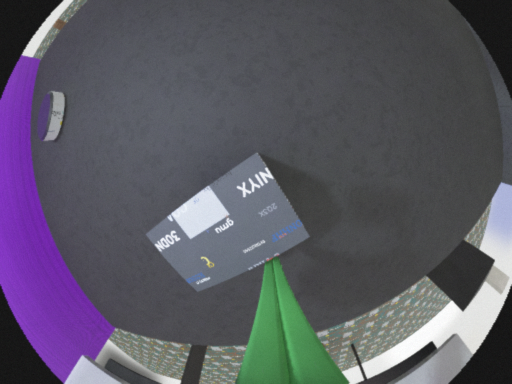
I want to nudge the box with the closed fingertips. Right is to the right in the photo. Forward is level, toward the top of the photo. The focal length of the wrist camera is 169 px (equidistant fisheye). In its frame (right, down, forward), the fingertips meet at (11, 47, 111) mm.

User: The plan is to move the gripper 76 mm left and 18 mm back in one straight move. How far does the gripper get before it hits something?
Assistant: All the way

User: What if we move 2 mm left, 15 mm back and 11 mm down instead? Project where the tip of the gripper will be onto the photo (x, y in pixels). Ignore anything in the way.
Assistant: (267, 266)

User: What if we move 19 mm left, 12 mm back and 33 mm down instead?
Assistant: (247, 249)

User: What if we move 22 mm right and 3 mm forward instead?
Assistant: (303, 255)

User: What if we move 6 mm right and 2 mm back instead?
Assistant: (280, 261)

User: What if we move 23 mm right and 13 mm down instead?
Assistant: (300, 248)

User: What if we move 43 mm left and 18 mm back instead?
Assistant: (214, 276)

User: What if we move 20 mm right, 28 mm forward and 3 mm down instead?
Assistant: (303, 221)
